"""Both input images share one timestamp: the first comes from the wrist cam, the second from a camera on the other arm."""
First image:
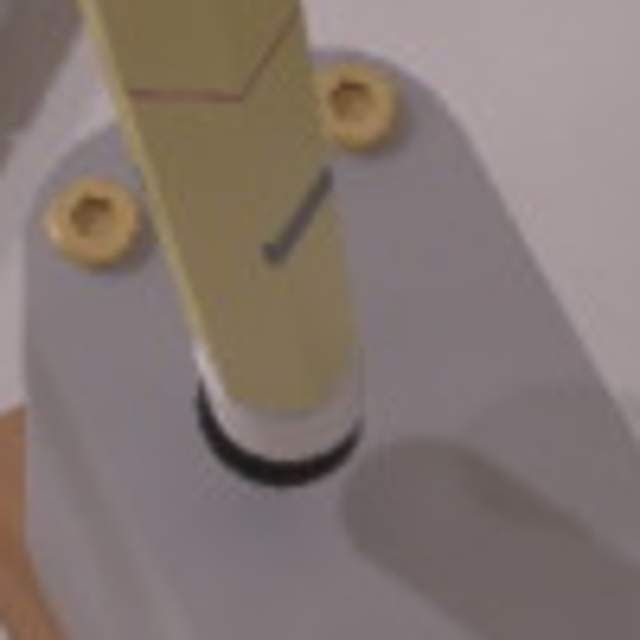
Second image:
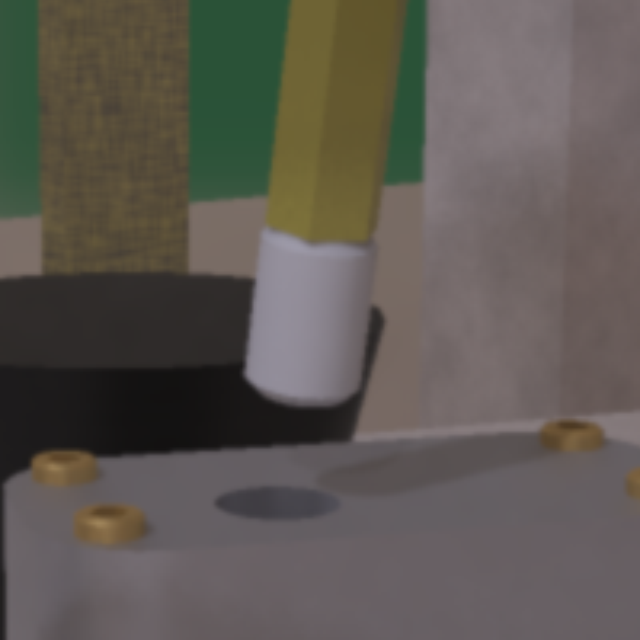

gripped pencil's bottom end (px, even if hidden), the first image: (288, 385)
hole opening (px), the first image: (281, 405)
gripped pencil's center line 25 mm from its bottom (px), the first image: (263, 286)
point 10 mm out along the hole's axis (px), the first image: (290, 348)
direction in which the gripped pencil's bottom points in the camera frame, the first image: [0.10, 0.32, 0.94]
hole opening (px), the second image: (278, 502)
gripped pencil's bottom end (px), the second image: (301, 391)
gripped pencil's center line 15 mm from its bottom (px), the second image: (324, 199)
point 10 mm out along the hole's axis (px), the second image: (279, 375)
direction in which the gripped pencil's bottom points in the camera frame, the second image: [-0.10, 0.94, 0.33]
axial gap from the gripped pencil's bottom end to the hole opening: 8.8 mm
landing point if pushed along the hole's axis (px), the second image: (299, 504)
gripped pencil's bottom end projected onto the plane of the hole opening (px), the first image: (281, 434)
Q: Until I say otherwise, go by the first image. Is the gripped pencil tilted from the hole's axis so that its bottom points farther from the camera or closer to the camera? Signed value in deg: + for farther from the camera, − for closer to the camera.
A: 8
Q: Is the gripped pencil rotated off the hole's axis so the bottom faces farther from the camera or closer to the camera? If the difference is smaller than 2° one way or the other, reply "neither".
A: farther
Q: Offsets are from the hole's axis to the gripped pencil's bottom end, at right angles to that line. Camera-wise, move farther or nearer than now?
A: Farther
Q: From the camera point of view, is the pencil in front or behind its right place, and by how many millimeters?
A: In front, 1.7 mm
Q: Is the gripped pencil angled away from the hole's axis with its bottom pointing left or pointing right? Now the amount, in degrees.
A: 5° right
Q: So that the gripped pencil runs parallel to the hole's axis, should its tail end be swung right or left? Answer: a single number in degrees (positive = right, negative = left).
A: 5
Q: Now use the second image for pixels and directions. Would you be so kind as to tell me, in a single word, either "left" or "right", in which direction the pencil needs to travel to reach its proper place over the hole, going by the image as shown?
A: left
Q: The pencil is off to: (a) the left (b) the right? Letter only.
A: b
